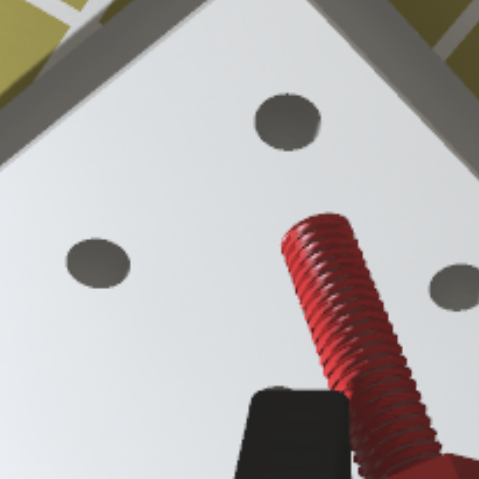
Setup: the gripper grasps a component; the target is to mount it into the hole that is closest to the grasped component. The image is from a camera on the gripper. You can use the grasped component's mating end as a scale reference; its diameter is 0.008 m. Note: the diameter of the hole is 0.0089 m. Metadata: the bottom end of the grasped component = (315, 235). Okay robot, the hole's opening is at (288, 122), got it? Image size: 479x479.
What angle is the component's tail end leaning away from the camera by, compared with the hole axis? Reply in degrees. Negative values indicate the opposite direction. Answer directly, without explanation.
+18
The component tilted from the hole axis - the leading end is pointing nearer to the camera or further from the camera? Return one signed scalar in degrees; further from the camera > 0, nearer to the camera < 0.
-18
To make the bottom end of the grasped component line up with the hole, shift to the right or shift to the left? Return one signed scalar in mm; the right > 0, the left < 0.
-4
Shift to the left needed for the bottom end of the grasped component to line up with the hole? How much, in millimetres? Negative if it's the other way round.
+4
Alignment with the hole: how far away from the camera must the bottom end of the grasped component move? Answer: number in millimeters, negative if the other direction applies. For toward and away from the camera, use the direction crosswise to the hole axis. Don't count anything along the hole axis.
+4
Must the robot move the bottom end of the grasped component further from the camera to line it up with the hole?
Yes
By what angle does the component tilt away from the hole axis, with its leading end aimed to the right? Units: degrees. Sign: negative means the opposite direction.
-20
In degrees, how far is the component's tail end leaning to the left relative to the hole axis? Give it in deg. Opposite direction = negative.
-20
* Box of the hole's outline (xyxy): [254, 93, 321, 150]
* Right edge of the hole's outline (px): (321, 124)
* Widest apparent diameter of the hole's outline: 67 px
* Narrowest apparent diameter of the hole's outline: 57 px
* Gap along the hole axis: 30 mm
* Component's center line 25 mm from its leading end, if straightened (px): (308, 416)
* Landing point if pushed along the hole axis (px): (320, 95)
